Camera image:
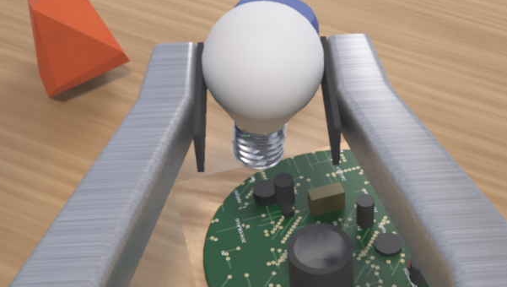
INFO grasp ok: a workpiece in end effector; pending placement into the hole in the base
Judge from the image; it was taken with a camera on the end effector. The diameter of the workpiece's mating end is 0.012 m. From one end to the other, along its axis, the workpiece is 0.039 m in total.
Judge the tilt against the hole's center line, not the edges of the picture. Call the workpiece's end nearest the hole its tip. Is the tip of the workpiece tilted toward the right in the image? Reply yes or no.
no
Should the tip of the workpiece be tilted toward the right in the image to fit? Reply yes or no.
yes
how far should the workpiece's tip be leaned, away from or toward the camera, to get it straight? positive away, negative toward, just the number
-6°
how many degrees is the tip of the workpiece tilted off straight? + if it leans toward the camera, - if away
-6°
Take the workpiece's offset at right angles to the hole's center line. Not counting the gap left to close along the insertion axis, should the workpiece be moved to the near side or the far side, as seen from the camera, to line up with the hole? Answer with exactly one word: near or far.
far
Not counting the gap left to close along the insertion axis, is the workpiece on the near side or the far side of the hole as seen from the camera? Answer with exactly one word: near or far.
near
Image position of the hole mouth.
[319, 247]
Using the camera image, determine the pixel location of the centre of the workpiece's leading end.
[258, 152]
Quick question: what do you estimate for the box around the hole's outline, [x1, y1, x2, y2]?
[294, 228, 345, 268]
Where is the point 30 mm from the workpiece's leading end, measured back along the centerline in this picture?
[263, 50]
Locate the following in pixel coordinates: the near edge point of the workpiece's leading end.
[258, 171]
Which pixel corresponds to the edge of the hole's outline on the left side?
[294, 249]
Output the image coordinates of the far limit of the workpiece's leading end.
[257, 134]
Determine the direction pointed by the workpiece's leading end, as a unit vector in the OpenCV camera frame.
[-0.05, 0.75, 0.66]
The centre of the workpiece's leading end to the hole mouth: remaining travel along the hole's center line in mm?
36.2 mm
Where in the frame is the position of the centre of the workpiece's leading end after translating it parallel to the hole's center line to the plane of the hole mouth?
[270, 257]
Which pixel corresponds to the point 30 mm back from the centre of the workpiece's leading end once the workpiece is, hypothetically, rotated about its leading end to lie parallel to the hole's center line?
[245, 41]
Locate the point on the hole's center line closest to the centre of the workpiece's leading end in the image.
[314, 141]
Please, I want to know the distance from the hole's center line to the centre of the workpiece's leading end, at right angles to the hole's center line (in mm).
13.2 mm
